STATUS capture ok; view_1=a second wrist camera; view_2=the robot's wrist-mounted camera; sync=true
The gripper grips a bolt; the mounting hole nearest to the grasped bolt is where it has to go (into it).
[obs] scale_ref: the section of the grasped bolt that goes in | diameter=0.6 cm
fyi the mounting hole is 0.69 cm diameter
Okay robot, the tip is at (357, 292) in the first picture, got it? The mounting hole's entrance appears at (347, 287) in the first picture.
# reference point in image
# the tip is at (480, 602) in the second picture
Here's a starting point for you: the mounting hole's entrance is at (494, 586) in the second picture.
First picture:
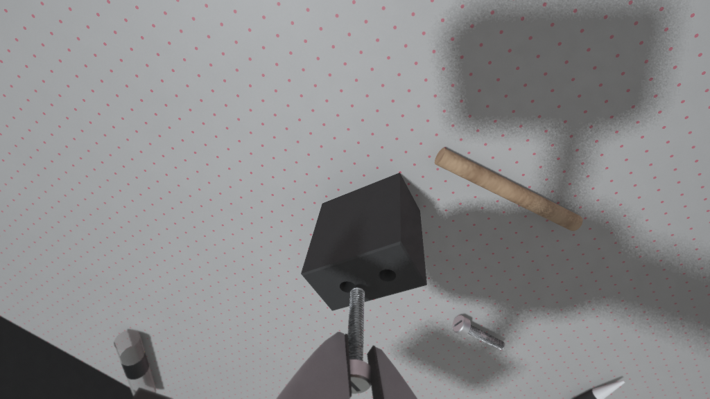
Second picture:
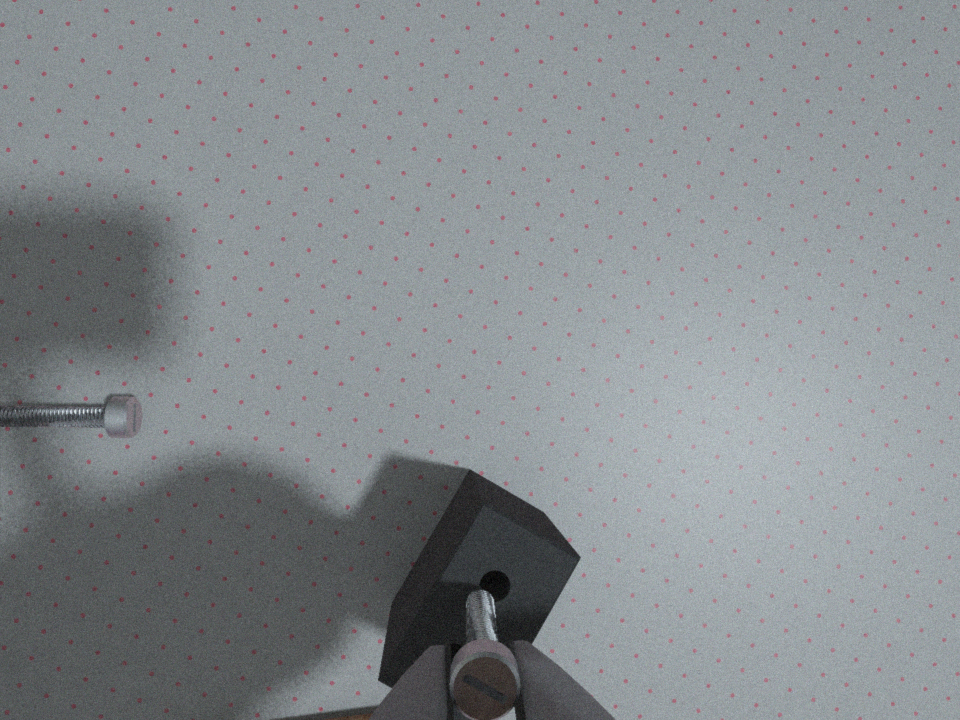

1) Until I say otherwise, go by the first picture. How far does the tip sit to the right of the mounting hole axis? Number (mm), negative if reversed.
4.2

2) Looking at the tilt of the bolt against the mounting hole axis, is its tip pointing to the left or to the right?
left

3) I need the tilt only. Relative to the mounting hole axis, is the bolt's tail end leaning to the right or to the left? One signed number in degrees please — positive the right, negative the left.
3

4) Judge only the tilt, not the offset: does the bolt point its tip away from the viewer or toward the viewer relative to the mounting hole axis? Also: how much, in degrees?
0°

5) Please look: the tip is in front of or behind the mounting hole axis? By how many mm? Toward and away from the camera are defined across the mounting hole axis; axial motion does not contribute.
in front, 0.9 mm

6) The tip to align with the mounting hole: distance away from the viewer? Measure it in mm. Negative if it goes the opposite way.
0.9
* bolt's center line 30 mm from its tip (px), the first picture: (354, 363)
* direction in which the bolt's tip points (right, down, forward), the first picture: [0.03, -0.56, 0.83]
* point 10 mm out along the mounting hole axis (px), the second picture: (499, 601)
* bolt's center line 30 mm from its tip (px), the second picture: (483, 667)
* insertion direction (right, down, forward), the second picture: [-0.07, 0.02, 1.00]
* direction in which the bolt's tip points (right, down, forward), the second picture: [-0.02, -0.01, 1.00]
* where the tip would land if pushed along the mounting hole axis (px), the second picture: (479, 598)
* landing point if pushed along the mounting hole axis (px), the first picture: (358, 287)
